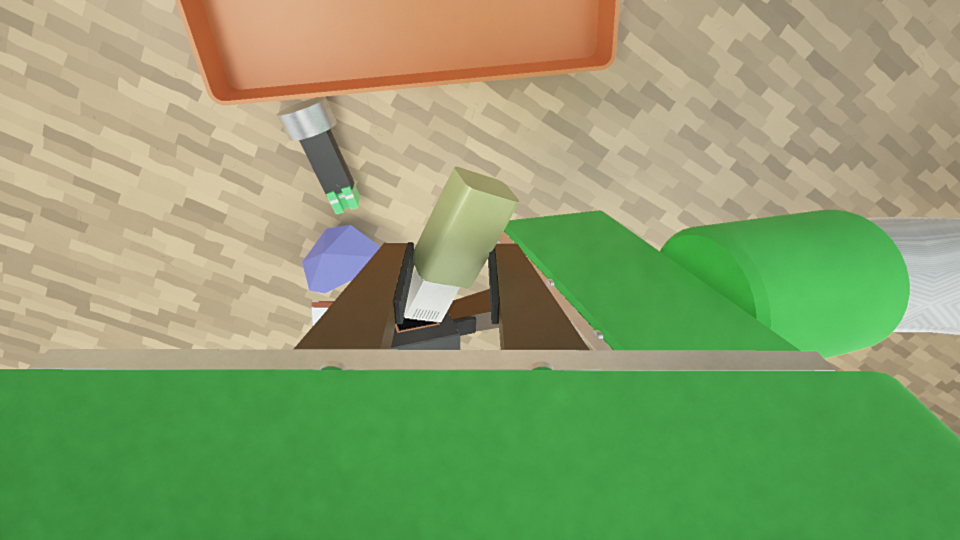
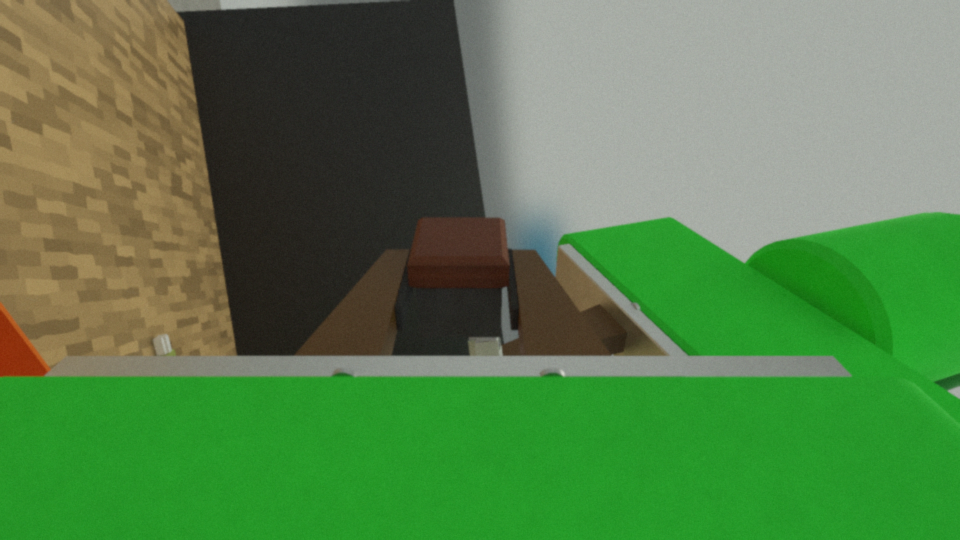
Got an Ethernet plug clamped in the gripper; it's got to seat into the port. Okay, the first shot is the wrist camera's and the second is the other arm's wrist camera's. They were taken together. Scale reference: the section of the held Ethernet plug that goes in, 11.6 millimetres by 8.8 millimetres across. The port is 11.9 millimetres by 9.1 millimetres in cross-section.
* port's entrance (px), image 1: [415, 321]
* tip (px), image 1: [419, 312]
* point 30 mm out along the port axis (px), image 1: [410, 233]
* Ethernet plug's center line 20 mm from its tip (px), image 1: [448, 258]
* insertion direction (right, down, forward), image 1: [-0.02, 0.87, 0.50]
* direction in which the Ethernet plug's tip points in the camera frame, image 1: [-0.44, 0.78, 0.44]
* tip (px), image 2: [487, 335]
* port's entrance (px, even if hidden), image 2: [461, 314]
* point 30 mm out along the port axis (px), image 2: [463, 391]
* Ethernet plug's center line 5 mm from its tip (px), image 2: [489, 352]
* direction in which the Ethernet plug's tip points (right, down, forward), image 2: [-0.13, -0.98, -0.12]
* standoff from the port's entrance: 8.0 mm
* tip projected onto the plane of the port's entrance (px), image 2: [487, 313]
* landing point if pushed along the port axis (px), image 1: [421, 334]

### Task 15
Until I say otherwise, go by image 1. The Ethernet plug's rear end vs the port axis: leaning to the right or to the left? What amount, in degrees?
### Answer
25 degrees right

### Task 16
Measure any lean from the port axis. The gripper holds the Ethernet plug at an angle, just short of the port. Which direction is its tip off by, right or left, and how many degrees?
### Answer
Left, 25 degrees

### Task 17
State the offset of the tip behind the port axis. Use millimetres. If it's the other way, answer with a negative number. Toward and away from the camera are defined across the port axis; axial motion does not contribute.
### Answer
-7.2

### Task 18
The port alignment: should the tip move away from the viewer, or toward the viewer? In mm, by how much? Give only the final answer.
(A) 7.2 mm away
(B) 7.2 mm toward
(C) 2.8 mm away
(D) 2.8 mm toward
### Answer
A

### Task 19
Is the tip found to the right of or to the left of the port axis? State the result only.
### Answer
right

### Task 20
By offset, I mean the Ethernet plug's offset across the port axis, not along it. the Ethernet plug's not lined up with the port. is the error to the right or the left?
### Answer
to the right
